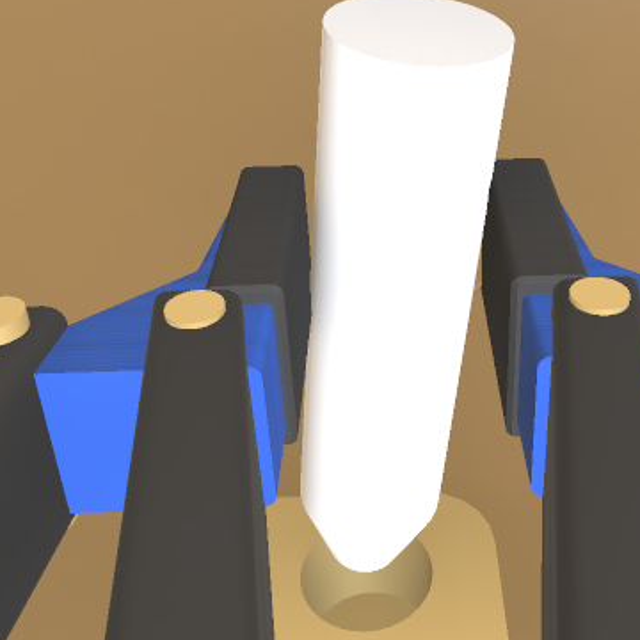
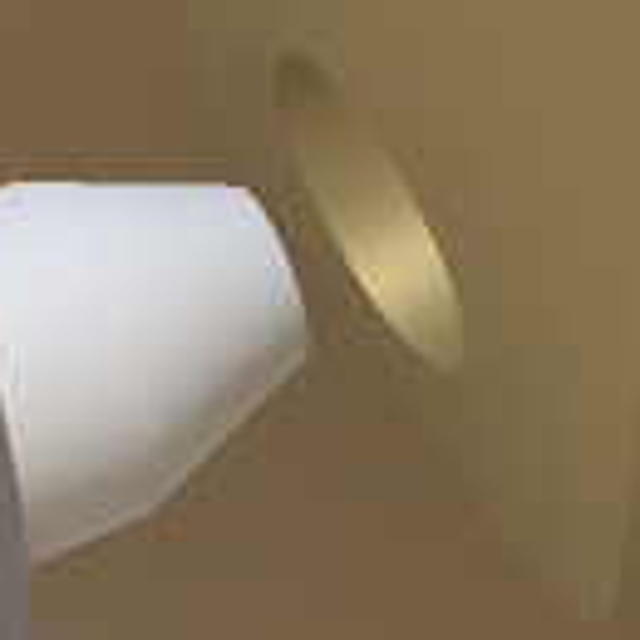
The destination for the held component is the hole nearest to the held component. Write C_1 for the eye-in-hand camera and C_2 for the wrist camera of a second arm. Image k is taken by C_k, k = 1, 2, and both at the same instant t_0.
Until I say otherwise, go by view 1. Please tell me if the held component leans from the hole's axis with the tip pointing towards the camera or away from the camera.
Away
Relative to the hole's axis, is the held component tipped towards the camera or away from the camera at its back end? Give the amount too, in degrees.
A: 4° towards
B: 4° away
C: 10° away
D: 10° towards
A
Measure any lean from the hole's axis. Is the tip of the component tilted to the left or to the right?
The tip is tilted to the left.
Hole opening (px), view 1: [366, 572]
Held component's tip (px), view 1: [364, 541]
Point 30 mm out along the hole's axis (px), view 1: [356, 405]
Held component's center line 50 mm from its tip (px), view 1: [396, 235]
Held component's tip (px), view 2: [269, 272]
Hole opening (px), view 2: [369, 213]
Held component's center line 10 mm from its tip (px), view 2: [92, 345]
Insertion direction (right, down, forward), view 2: [0.84, -0.52, 0.15]
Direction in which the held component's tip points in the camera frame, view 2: [0.90, -0.41, 0.18]
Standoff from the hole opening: 6.1 mm
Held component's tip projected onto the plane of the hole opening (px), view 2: [369, 215]
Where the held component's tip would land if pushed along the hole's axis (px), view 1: [366, 572]
